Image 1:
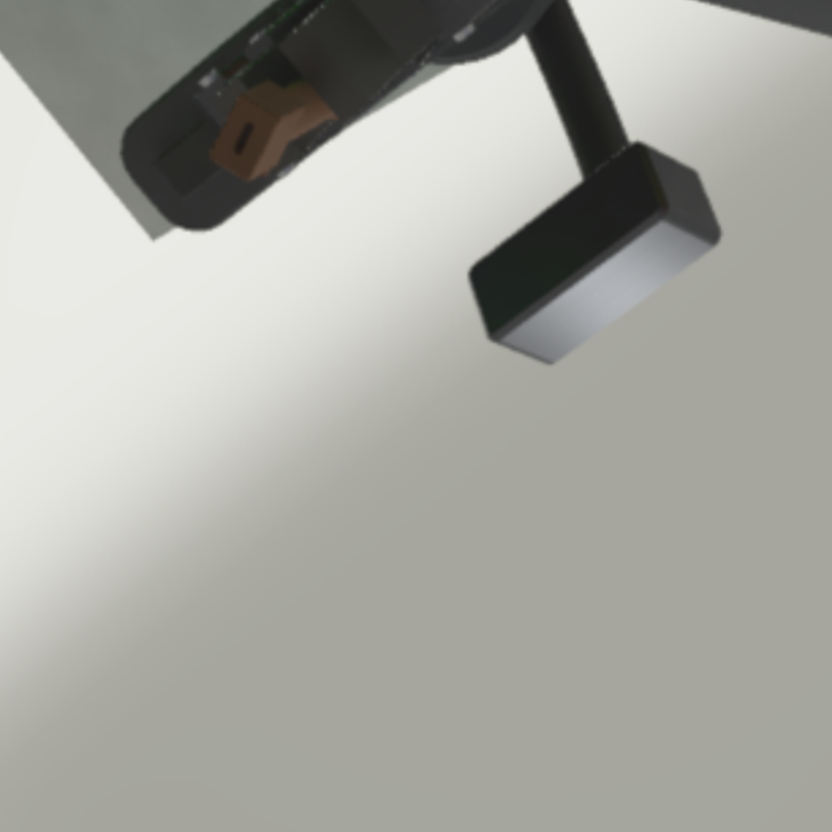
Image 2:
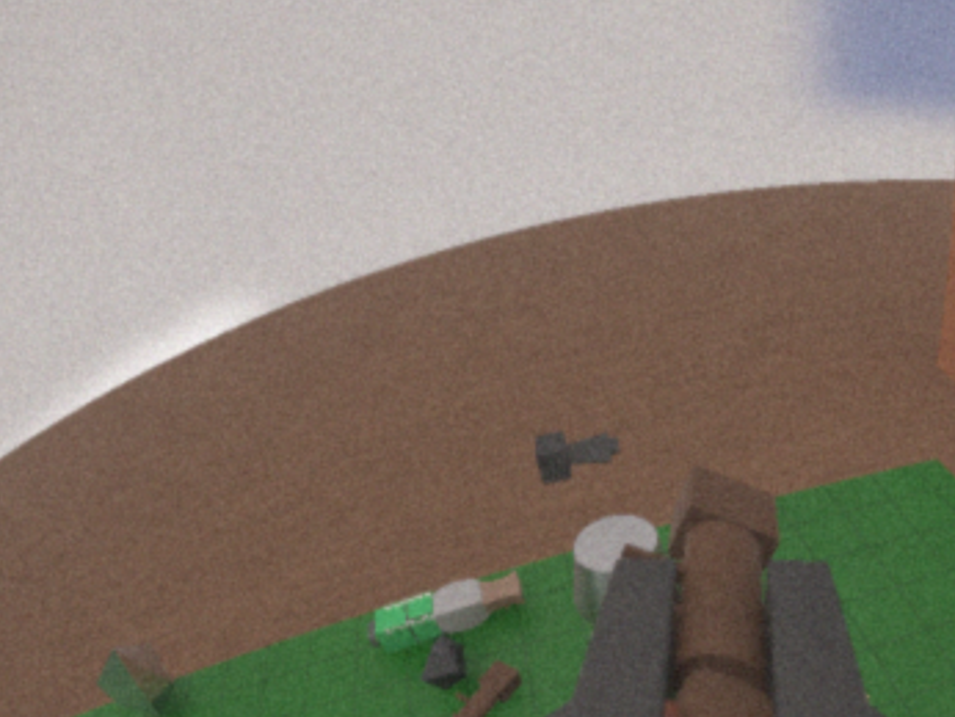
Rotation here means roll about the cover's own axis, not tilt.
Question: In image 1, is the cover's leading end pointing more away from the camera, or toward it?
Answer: Toward

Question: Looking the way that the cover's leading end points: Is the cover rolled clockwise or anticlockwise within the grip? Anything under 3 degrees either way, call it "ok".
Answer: Clockwise
